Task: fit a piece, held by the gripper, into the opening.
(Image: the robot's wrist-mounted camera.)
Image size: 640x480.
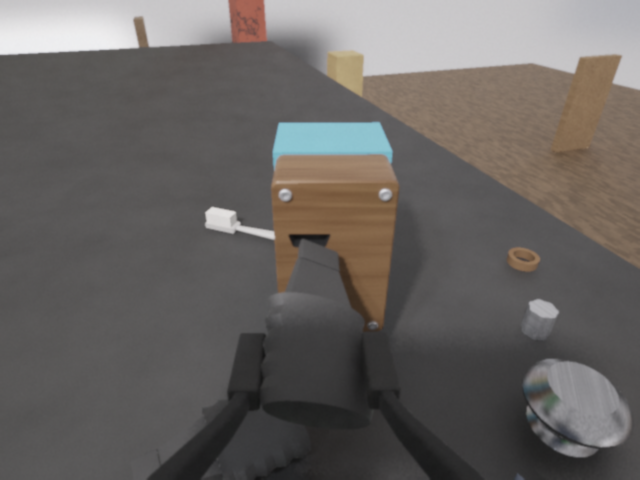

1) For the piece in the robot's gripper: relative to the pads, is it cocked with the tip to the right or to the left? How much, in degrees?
0 degrees

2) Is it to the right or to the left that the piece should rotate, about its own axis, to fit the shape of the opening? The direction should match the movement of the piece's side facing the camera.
left

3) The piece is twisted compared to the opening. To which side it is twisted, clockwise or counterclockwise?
Clockwise

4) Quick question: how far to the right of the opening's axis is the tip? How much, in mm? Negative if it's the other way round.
+2.9

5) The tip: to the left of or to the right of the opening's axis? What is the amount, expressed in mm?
right, 2.9 mm

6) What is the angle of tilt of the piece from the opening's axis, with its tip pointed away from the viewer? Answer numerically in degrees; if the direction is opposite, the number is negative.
-14

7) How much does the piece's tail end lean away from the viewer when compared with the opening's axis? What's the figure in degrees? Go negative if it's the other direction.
+14

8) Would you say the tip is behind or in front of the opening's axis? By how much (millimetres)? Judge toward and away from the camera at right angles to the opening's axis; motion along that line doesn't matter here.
in front, 0.2 mm

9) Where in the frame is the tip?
(316, 249)

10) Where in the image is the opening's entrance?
(309, 240)

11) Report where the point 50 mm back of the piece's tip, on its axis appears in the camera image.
(317, 369)

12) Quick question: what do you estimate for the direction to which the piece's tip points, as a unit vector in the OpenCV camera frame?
[-0.01, -0.72, 0.69]

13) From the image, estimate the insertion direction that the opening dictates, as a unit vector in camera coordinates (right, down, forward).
[-0.01, -0.53, 0.85]

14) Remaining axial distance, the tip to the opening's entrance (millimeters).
6.9 mm

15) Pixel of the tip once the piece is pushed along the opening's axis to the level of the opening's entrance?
(316, 240)
